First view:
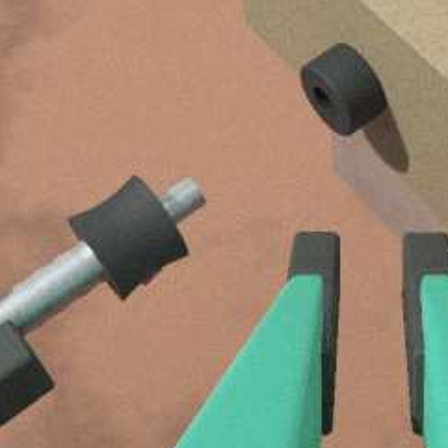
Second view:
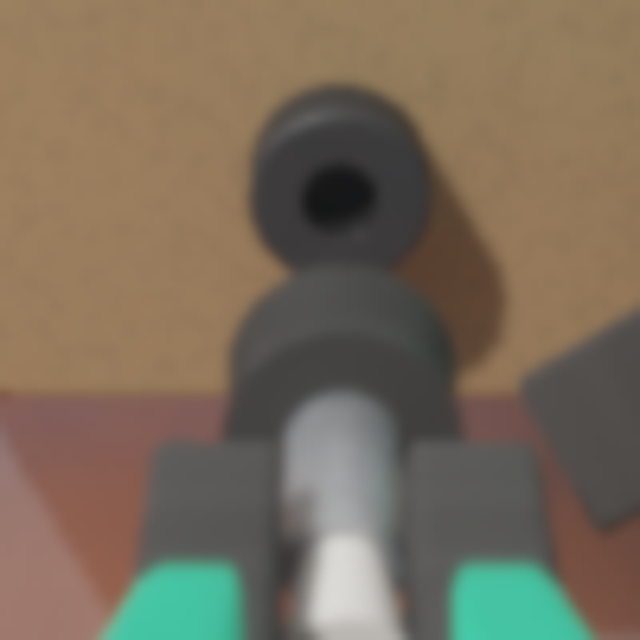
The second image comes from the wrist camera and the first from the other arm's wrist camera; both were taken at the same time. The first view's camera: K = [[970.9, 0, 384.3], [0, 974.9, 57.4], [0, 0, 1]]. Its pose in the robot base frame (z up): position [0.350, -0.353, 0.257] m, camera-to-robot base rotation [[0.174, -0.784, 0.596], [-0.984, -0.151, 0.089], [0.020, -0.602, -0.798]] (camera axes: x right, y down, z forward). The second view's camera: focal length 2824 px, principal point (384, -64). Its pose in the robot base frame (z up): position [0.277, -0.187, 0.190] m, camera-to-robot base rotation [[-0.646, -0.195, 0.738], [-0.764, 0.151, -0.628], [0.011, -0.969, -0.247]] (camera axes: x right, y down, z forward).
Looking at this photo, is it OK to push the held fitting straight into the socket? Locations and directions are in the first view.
Yes. It's lined up and straight, so push it straight in.
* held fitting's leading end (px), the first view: (197, 190)
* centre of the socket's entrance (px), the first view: (324, 102)
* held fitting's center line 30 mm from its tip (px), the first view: (38, 298)
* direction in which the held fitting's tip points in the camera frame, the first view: [0.76, -0.51, 0.41]
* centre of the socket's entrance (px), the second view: (339, 200)
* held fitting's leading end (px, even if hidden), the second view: (341, 333)
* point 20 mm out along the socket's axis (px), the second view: (340, 289)
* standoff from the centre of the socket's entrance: 2.79 cm
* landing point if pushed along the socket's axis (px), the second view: (340, 204)
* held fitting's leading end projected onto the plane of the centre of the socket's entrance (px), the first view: (324, 103)
